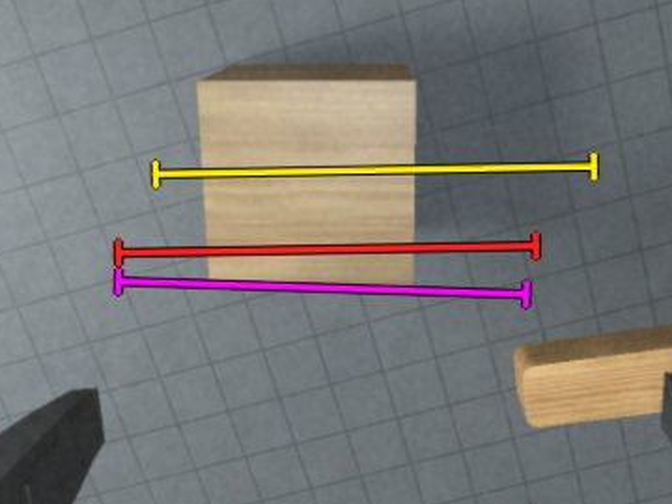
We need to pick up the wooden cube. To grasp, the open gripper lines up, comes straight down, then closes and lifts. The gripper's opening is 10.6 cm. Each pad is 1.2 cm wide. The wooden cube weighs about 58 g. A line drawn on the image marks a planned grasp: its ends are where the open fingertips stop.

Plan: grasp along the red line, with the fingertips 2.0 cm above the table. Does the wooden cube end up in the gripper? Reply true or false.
true
